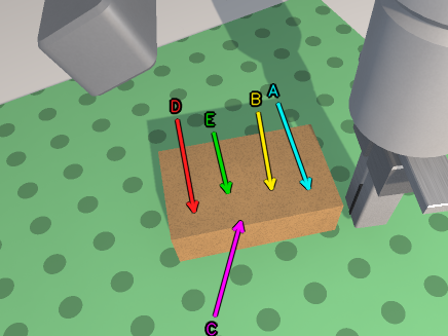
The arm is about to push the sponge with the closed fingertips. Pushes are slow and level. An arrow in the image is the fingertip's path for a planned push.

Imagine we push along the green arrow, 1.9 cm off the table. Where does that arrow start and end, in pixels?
From (213, 133) to (227, 192)

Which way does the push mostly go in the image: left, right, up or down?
down

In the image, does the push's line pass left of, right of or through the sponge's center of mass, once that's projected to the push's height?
Left of it

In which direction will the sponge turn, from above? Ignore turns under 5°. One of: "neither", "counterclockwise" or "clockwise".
counterclockwise
